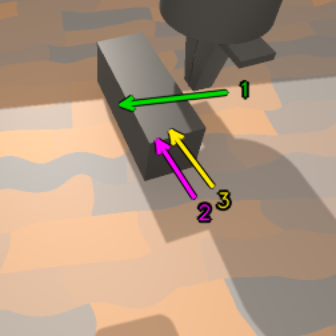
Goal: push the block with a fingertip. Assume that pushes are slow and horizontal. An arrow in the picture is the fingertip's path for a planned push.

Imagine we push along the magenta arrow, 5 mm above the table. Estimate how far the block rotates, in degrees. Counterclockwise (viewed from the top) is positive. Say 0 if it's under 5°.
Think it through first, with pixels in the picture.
The push goes from (194, 196) to (157, 141).
In the picture, it goes mostly up.
The center of mass is at (143, 101). Projected to the push's height, it's at (141, 114).
The push's line passes through the center of mass.
Pushing up, through the center of mass, slides it with almost no turn.
Answer: 0
